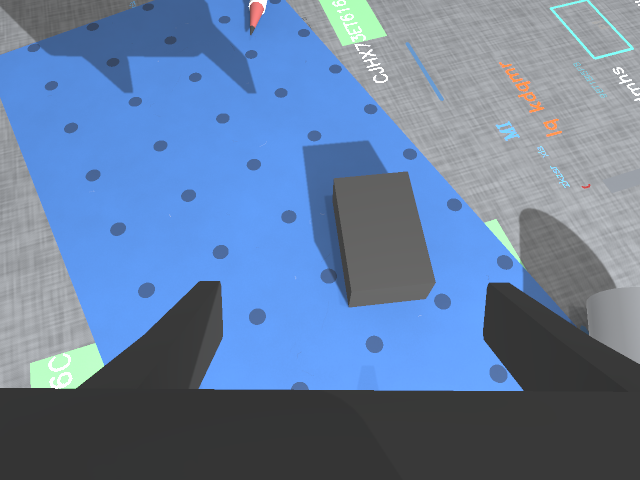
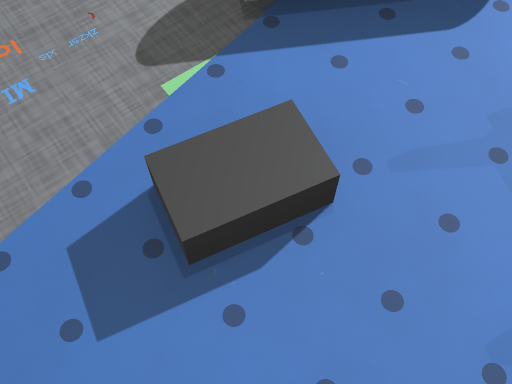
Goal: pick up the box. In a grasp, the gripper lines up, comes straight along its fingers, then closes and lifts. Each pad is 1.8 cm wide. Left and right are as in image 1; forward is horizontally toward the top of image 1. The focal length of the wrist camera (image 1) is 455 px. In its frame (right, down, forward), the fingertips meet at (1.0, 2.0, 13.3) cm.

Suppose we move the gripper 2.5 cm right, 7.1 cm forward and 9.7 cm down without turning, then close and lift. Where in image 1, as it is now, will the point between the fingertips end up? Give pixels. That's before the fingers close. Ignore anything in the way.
(382, 243)

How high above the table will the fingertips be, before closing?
2.9 cm

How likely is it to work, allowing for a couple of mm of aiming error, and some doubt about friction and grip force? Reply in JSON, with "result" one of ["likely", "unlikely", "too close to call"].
{"result": "likely"}
